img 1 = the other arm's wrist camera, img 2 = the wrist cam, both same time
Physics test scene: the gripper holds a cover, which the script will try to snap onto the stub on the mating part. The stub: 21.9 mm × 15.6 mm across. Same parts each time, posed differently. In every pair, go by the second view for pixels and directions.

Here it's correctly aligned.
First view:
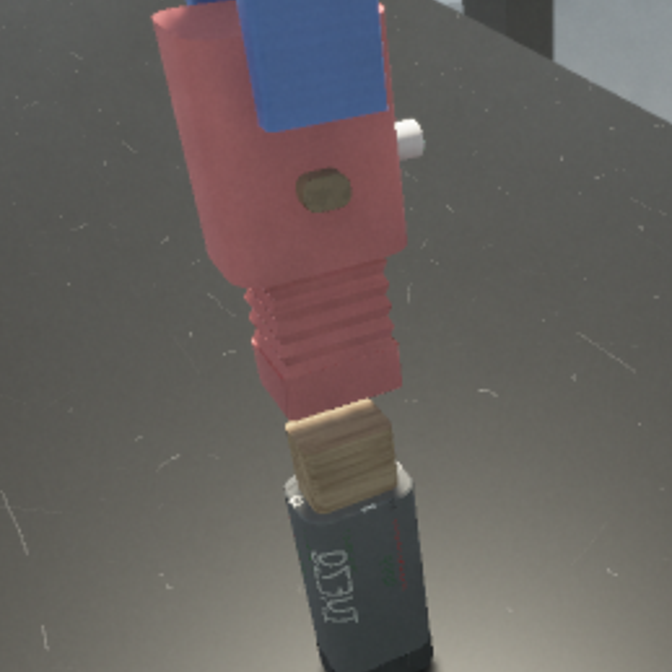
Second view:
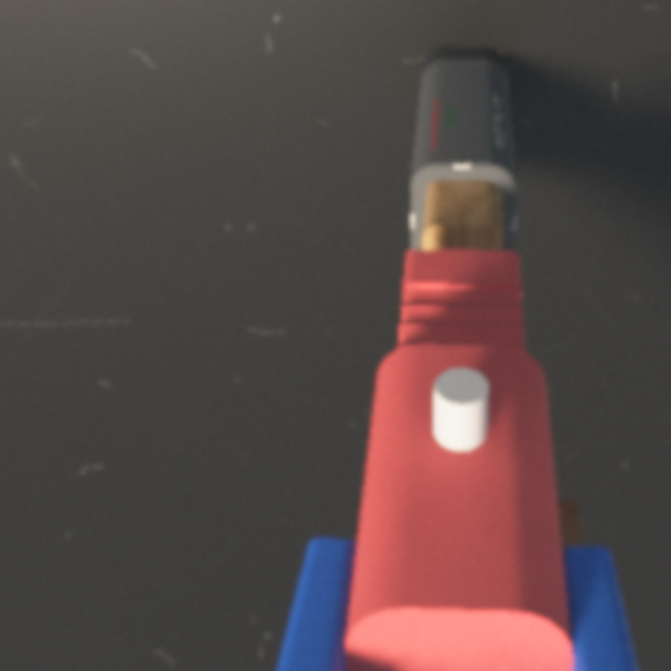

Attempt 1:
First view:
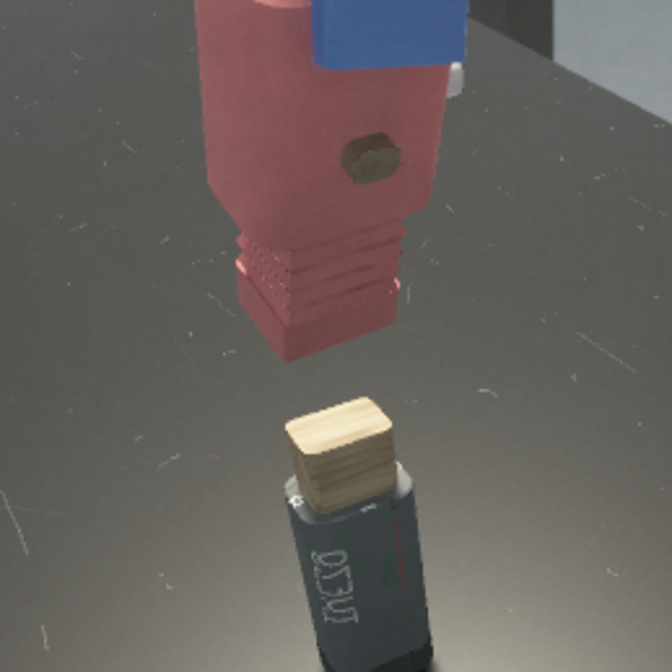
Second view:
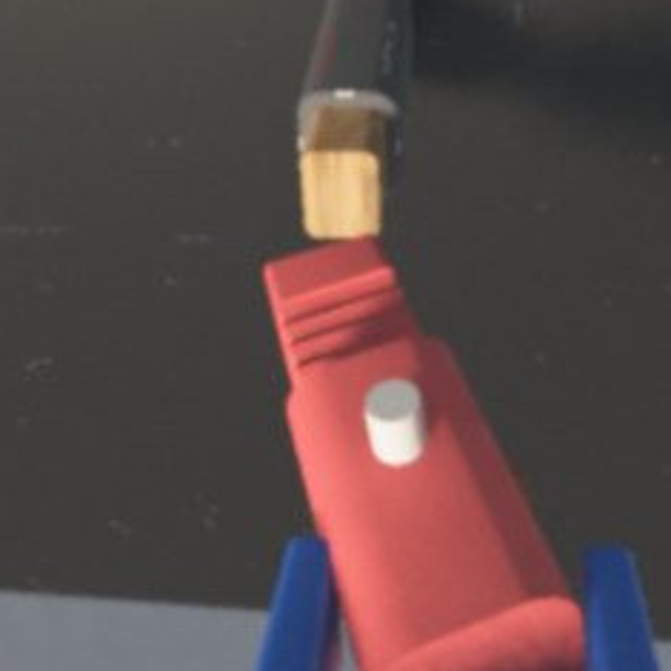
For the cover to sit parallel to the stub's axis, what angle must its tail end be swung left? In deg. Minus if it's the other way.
20

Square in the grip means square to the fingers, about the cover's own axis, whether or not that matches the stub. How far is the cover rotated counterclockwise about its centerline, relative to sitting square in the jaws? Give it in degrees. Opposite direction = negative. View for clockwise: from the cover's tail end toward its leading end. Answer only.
7

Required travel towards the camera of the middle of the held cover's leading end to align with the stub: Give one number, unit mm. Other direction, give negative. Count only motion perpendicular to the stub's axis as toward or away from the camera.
1

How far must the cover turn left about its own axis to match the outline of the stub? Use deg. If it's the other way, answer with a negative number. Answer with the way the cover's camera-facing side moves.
-7

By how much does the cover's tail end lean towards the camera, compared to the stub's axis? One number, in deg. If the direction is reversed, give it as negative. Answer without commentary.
6
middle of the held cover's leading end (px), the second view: (332, 304)
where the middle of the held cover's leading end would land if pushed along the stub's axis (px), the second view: (349, 199)

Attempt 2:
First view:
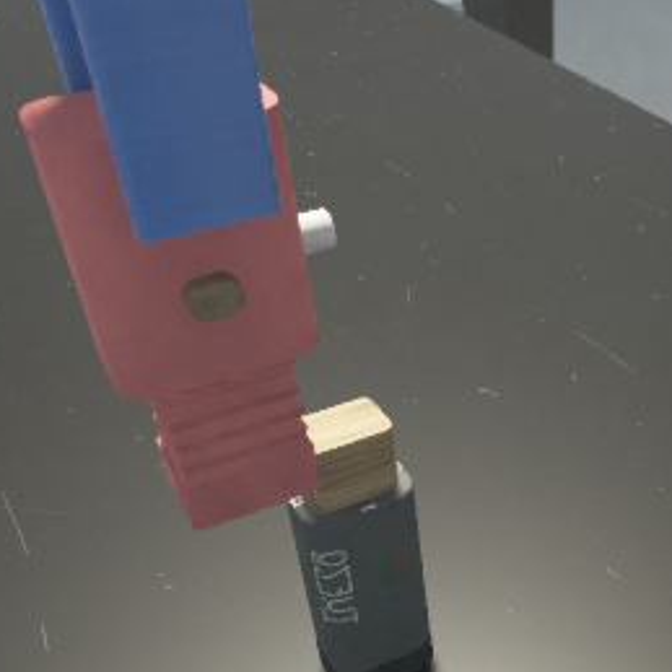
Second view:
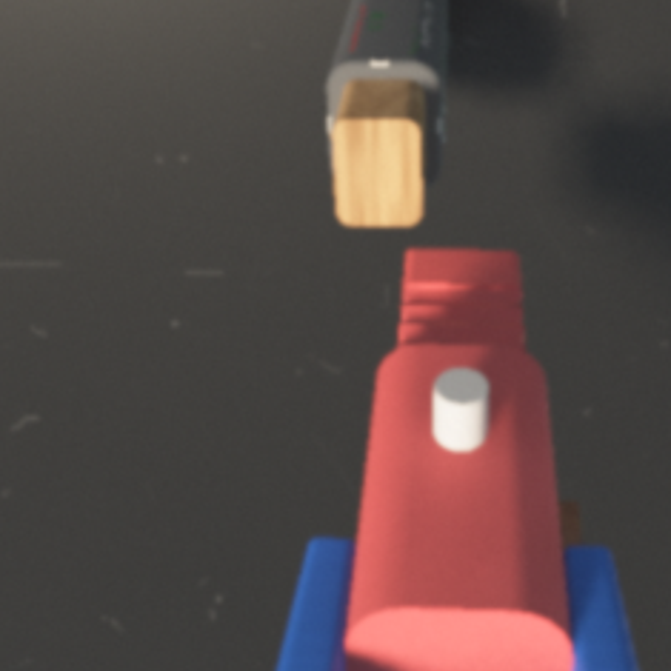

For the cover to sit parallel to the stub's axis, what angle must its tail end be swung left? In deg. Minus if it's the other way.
0

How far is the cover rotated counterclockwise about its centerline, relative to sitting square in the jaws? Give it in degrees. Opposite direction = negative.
0

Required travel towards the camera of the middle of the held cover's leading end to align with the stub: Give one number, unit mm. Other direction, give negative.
25

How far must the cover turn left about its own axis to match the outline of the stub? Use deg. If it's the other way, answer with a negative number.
1

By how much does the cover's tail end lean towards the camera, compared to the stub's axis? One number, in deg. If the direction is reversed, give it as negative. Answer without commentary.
0
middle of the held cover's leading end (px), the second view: (462, 310)
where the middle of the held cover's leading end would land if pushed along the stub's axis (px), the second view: (462, 296)

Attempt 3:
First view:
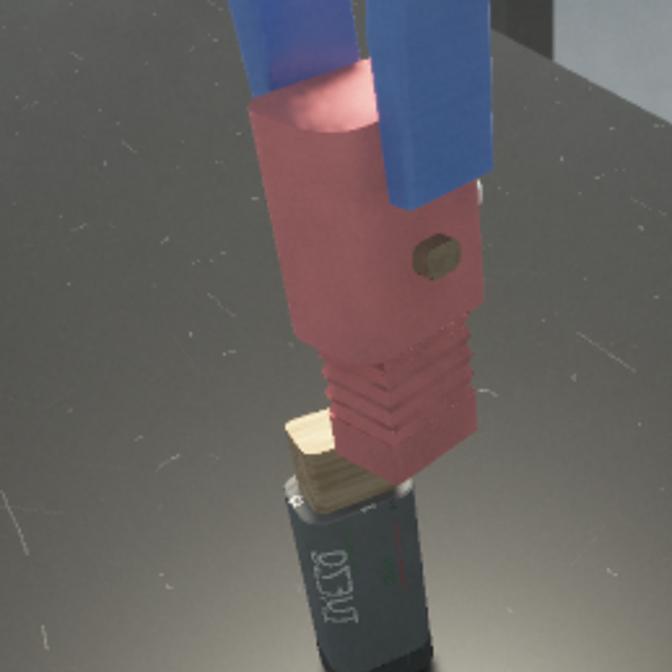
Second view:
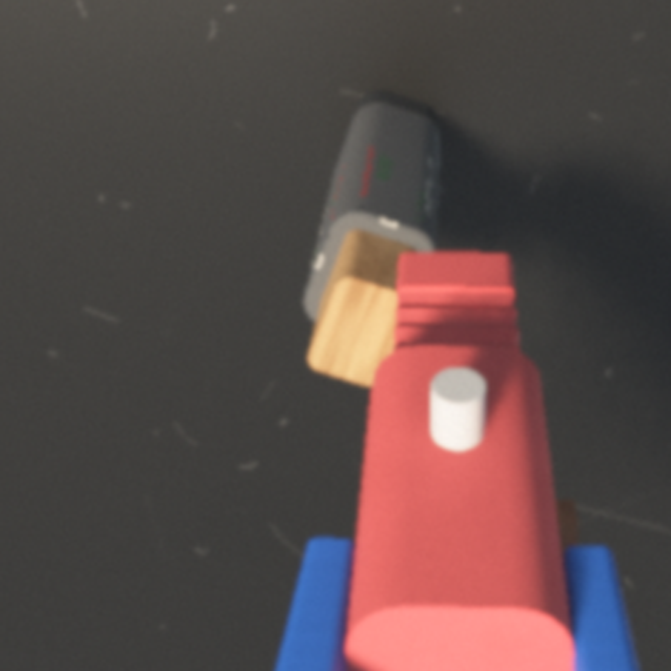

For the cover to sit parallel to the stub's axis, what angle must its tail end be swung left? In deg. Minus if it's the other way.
1

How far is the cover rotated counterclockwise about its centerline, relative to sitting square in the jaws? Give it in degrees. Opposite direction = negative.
0

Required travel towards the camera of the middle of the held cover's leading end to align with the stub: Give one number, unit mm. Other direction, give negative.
-6

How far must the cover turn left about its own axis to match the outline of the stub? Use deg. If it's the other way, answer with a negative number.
-20

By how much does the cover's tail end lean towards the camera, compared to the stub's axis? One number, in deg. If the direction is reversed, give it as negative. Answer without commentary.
-1
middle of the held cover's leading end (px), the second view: (454, 313)
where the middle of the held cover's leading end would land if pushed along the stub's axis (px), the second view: (454, 311)
